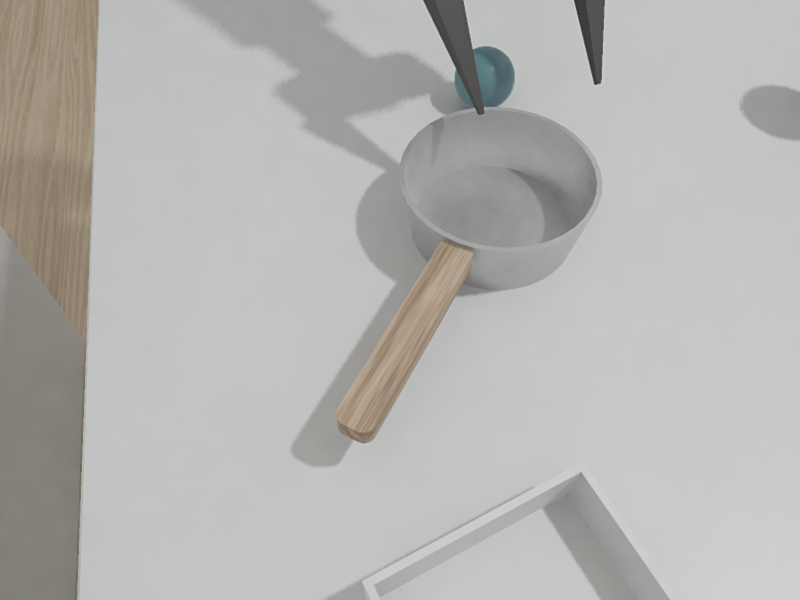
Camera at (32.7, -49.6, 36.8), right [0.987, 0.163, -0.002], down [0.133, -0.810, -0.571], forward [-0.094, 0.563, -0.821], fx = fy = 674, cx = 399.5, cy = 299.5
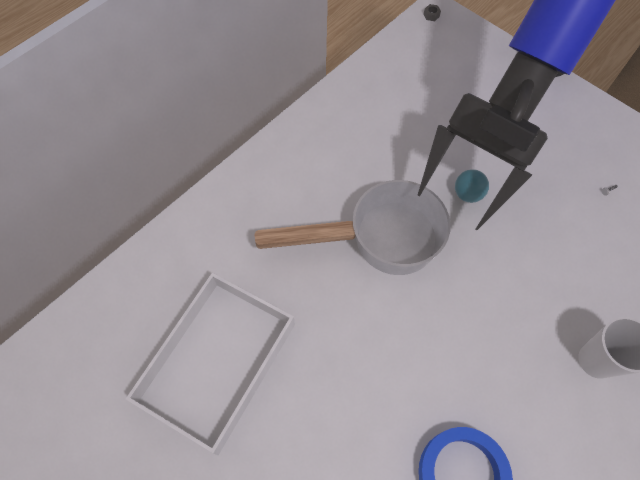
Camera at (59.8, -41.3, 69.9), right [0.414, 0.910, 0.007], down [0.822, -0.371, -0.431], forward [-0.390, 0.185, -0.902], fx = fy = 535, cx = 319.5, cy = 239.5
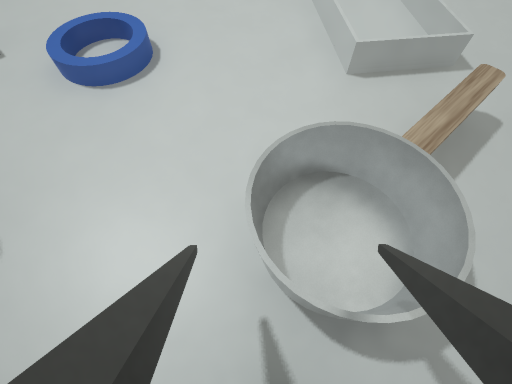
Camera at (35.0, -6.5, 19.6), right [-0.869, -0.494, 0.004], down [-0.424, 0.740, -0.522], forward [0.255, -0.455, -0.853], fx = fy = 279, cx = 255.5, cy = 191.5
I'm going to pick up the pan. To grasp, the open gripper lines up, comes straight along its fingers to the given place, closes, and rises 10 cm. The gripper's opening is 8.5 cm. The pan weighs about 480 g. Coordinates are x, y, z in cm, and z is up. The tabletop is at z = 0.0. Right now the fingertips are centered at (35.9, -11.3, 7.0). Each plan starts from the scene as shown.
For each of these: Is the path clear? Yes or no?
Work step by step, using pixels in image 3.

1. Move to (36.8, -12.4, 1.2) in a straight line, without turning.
Path of the gripper's tip: (287, 248) to (274, 258)
Height above the table: 7.0 cm to 1.2 cm
After 5.1 cm, a finger hits the pan at (398, 313).
Answer: No

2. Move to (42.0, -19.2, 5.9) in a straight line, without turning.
Path of the gripper's tip: (287, 248) to (257, 116)
Height above the table: 7.0 cm to 5.9 cm
Nothing is in the way.
Answer: Yes
